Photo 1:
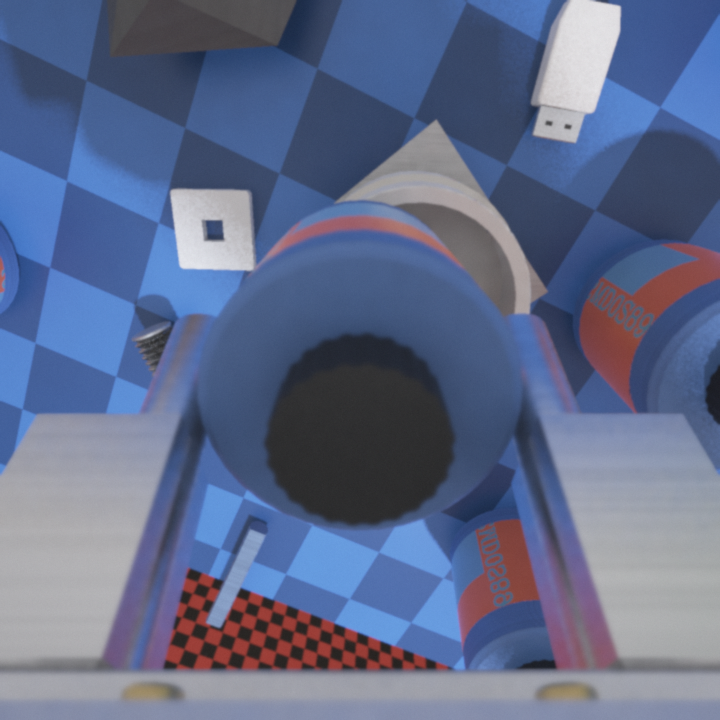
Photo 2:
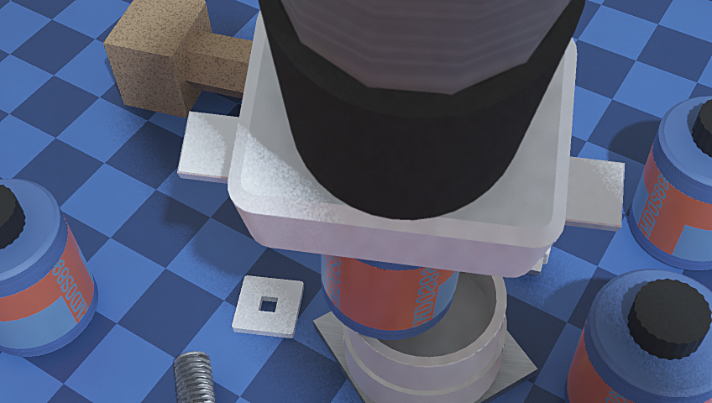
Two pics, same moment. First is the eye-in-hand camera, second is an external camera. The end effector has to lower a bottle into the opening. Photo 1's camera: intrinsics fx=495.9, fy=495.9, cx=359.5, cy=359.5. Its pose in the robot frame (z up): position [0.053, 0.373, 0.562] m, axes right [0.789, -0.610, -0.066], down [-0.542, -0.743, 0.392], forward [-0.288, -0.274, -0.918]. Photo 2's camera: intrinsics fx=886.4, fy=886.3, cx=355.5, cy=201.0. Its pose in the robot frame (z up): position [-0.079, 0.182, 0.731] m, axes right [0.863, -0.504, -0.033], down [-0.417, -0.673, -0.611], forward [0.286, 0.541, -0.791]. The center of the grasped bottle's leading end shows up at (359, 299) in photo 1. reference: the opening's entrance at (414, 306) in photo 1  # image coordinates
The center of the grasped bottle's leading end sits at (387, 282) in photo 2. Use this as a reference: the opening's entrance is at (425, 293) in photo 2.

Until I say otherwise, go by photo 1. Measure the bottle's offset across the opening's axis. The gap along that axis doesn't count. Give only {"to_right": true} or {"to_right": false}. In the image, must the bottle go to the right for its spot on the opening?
{"to_right": true}
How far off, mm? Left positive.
16 mm
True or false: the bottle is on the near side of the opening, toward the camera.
True
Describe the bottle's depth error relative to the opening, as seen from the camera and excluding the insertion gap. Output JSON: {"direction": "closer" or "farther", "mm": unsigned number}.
{"direction": "closer", "mm": 2}
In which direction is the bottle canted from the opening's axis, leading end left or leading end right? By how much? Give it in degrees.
4 deg left
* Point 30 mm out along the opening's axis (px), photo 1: (418, 344)
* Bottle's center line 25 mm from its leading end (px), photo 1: (359, 328)
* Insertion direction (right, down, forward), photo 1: [0.07, -0.39, 0.92]
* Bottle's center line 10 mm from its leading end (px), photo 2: (389, 269)
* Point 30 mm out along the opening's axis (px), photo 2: (427, 251)
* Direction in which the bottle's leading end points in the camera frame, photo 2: [-0.03, 0.60, 0.80]
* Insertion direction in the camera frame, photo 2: [0.03, 0.61, 0.79]
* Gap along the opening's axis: 2 mm
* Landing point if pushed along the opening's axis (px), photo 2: (387, 285)
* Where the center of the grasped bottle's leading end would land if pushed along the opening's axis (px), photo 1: (360, 297)
